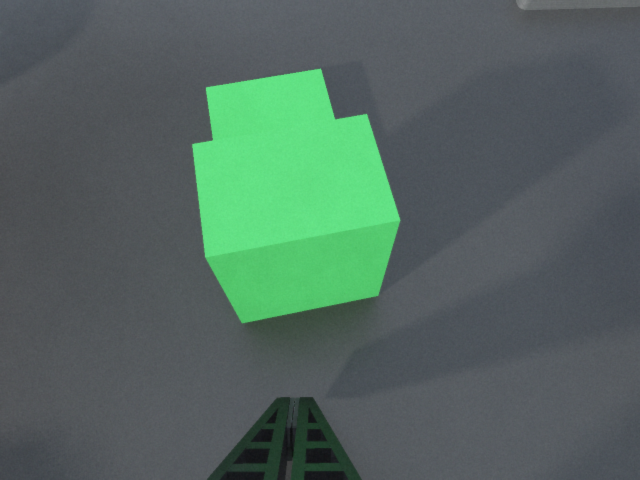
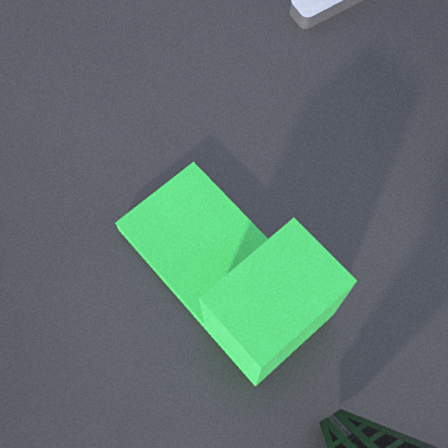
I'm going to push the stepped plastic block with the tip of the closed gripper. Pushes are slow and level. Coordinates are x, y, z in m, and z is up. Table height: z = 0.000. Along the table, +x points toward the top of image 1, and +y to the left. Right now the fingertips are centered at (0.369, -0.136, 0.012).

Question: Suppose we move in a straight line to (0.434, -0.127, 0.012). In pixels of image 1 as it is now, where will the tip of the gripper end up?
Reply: (275, 237)

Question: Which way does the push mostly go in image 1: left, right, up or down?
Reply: up

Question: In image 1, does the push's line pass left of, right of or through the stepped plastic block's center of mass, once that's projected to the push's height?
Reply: Left of it

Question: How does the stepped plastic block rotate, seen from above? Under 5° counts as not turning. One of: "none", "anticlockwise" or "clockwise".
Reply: clockwise
